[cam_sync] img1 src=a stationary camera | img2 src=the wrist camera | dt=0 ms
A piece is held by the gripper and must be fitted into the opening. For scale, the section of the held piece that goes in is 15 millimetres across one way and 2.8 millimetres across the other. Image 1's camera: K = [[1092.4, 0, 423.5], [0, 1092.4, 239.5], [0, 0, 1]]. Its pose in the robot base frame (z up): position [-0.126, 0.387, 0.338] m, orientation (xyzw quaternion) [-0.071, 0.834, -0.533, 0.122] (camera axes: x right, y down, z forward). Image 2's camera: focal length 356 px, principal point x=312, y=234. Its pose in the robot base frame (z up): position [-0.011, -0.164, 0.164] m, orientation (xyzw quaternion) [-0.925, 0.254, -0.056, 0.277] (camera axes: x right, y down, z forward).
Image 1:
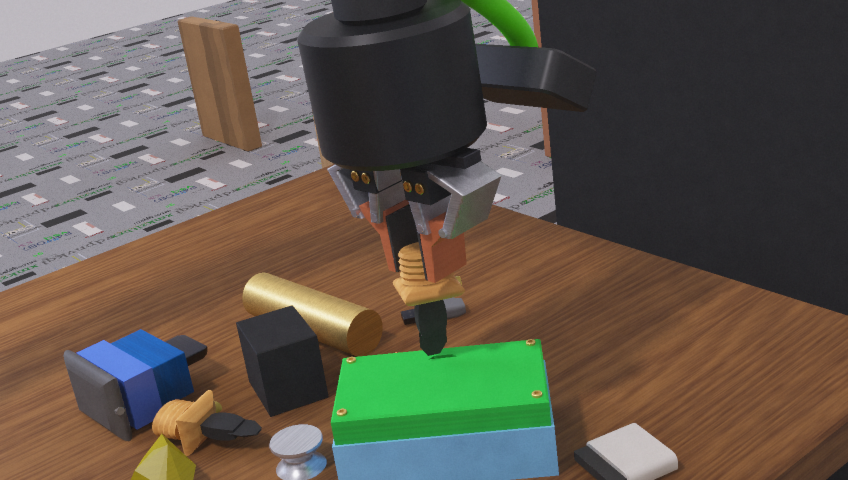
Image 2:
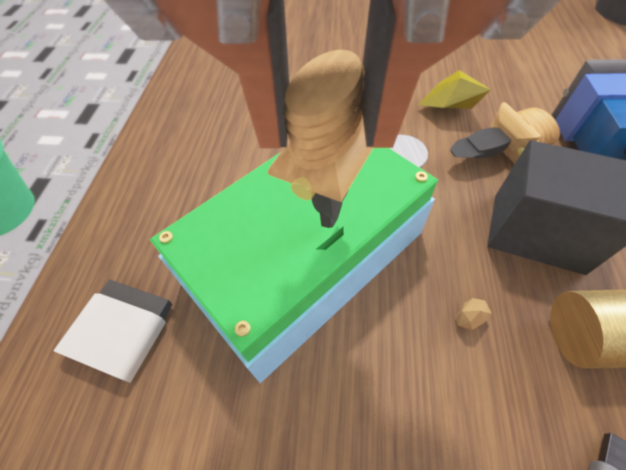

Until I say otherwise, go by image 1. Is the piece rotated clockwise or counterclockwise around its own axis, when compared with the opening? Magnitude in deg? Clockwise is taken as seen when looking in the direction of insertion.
Counterclockwise, 19 degrees
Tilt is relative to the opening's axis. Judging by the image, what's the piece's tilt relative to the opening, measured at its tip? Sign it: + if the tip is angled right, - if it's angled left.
-3°
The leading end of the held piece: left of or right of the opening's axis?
Left
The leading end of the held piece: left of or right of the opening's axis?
Left
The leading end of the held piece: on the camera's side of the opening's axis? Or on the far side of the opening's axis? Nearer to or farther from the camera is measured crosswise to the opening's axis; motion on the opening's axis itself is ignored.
Camera's side
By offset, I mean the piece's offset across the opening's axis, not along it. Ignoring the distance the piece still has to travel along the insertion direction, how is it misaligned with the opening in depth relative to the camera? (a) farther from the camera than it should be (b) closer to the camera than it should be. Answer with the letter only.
b
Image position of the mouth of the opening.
x=443, y=356
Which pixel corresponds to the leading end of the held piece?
x=433, y=354
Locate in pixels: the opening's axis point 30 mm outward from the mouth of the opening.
x=436, y=307
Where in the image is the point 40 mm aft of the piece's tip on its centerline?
x=428, y=287
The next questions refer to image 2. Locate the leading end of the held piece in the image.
x=334, y=222
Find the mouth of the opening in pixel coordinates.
x=332, y=239
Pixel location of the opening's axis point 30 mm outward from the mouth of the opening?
x=333, y=191
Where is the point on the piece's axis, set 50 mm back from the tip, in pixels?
x=327, y=123
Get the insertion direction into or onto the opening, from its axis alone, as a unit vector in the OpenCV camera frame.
[0.04, 0.54, 0.84]
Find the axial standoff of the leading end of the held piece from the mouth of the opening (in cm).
0.40 cm
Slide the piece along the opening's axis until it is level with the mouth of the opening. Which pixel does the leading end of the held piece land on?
x=334, y=228
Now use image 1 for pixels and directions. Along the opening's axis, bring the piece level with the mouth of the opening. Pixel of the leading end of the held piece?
x=434, y=360
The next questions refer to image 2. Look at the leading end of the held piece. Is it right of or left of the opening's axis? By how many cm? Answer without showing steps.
Right, 0.07 cm
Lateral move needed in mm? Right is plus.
-0.7 mm
